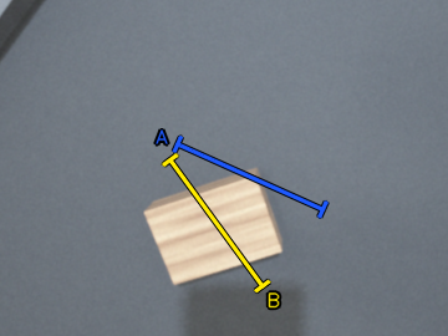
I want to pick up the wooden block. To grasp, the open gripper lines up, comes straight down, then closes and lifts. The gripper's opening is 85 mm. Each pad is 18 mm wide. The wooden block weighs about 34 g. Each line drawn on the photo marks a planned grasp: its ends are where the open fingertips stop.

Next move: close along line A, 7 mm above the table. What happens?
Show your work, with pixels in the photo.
Open fingertips: (177, 144) and (322, 209)
Way in: clear.
The fingers overlap it by 15 mm from their tips.
They meet a corner or a slope.
That's too steep for friction to hold.
Answer: It slips out as the fingers close.
